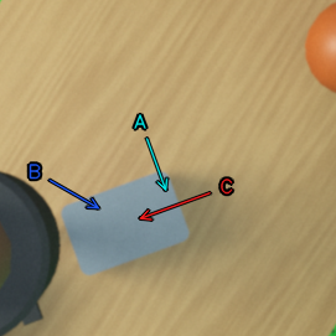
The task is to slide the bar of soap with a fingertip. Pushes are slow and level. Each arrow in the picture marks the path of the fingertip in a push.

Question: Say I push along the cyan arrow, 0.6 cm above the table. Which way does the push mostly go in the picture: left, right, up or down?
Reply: down

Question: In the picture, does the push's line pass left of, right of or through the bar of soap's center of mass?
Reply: Right of it

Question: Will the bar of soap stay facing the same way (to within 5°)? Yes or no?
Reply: No
